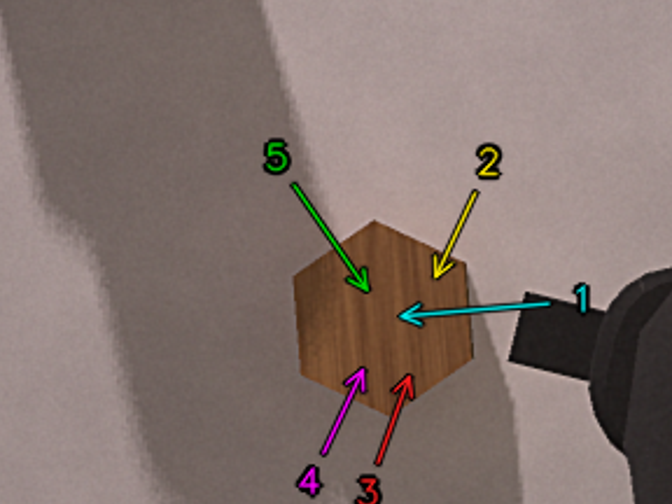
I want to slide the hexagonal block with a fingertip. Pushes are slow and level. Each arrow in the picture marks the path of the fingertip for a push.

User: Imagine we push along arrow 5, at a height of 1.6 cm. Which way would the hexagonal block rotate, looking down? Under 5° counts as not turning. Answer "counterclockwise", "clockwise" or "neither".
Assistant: neither
